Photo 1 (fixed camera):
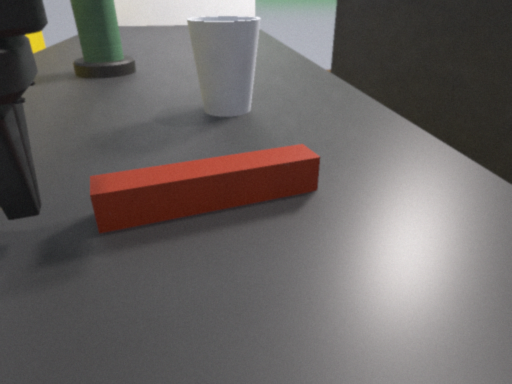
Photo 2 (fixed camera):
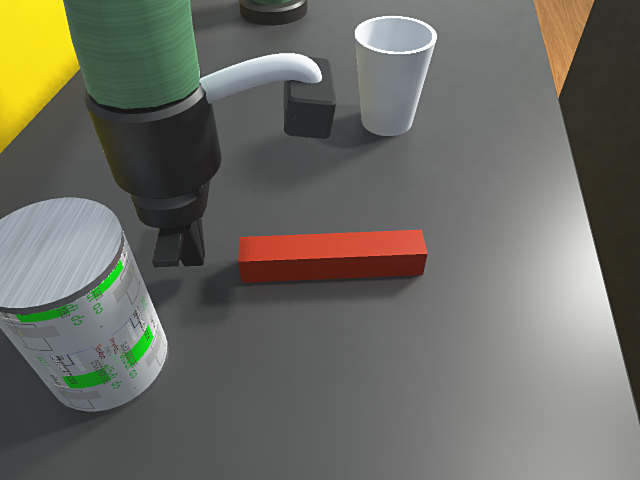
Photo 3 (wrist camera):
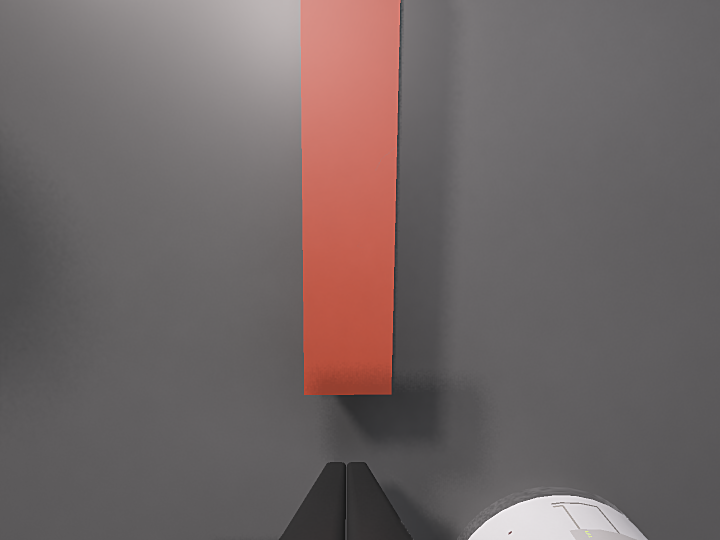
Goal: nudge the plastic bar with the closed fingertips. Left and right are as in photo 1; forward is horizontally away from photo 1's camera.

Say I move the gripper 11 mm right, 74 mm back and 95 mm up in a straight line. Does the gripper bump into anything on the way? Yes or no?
Yes
